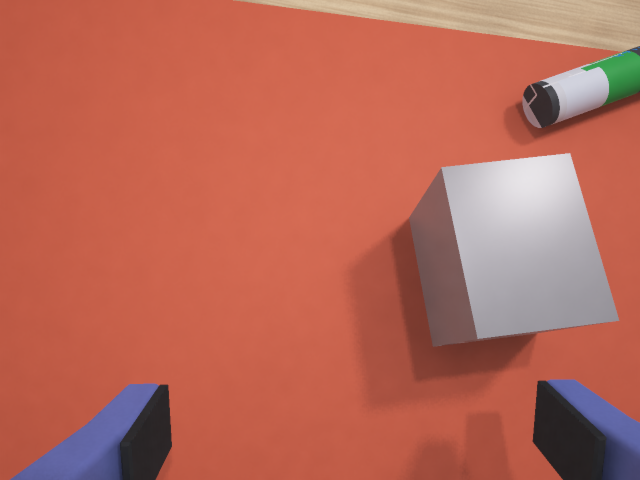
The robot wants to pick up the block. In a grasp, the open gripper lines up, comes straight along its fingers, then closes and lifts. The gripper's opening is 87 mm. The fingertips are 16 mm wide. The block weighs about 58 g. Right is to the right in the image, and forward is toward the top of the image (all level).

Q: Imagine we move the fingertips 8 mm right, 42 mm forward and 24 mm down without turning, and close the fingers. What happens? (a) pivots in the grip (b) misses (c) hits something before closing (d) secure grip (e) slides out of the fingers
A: c

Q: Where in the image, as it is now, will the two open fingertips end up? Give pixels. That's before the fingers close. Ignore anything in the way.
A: (232, 264) and (507, 263)

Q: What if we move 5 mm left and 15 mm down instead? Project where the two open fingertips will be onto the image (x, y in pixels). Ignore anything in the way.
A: (169, 409) and (490, 406)
